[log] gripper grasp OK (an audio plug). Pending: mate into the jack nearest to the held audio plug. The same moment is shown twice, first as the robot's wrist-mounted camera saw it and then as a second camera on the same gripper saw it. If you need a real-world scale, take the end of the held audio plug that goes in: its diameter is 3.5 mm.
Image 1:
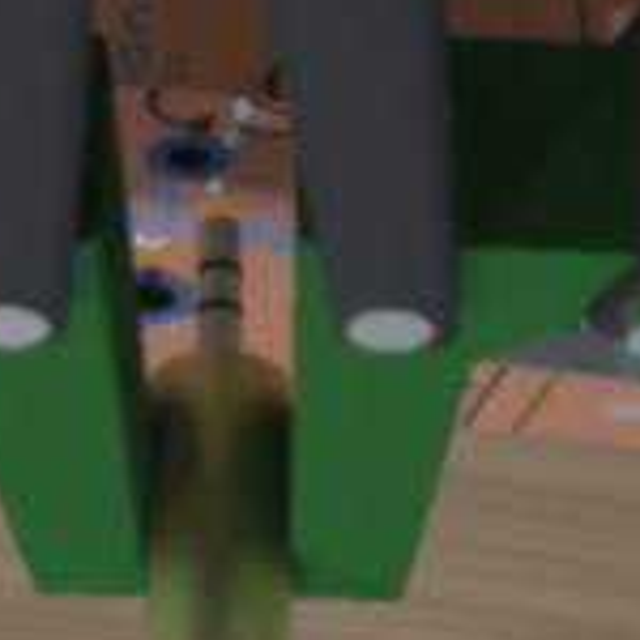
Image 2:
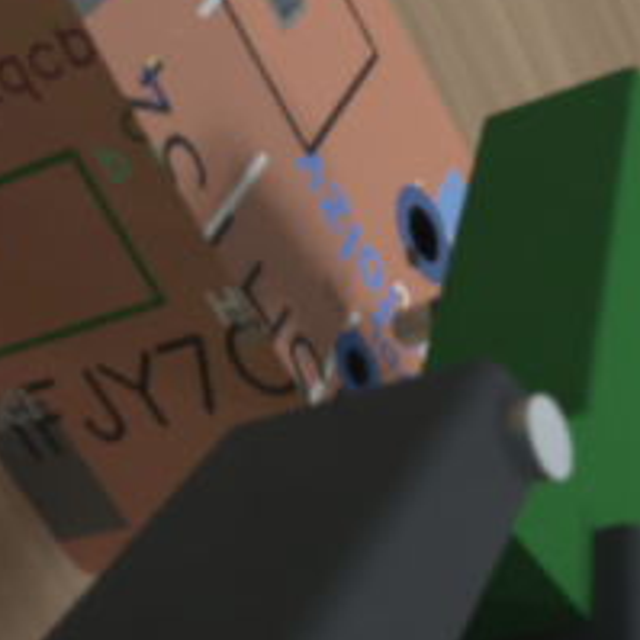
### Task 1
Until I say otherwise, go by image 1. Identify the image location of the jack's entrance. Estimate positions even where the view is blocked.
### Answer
[189, 157]
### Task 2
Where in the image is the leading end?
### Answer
[219, 222]
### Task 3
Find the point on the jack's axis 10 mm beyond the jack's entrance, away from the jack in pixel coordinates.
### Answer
[186, 266]
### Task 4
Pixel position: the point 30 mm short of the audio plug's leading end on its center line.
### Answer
[218, 579]
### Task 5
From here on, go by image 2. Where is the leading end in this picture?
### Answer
[398, 330]
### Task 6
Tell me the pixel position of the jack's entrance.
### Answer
[356, 367]
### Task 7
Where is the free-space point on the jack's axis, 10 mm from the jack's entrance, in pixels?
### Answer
[453, 338]
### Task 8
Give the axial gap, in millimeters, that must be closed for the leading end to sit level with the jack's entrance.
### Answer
6 mm
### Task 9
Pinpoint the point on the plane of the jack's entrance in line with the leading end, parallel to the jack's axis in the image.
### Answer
[342, 347]
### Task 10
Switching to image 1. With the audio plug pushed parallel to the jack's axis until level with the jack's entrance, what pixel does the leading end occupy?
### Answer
[220, 159]
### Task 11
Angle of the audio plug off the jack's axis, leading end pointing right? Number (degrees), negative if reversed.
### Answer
-1
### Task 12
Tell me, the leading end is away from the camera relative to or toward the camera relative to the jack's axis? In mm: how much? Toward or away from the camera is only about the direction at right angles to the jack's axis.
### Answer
0 mm
